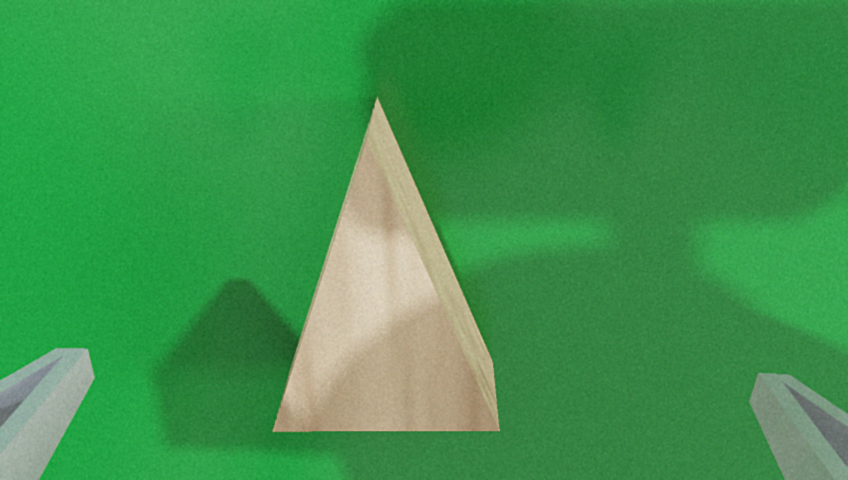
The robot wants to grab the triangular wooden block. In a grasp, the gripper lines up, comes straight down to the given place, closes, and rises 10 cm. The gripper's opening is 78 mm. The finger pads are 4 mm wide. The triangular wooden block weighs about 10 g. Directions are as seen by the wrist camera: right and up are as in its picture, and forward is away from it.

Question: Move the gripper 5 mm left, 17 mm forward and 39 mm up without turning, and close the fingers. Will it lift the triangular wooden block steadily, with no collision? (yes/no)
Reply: no
